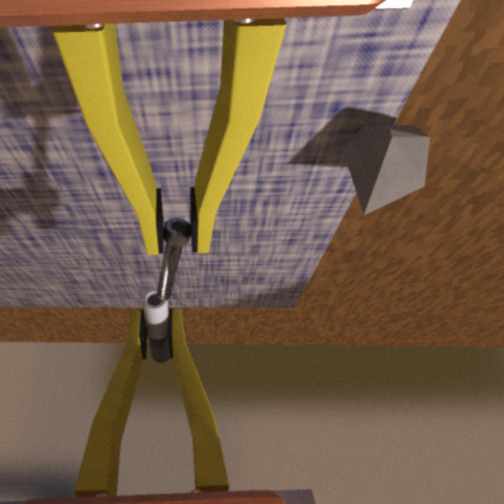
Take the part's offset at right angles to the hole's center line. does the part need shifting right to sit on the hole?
no
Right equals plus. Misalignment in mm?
5.2 mm
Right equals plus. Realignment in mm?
-5.2 mm
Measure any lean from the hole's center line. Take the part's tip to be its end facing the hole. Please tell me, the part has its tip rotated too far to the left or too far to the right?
Too far to the left.
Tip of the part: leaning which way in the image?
Left
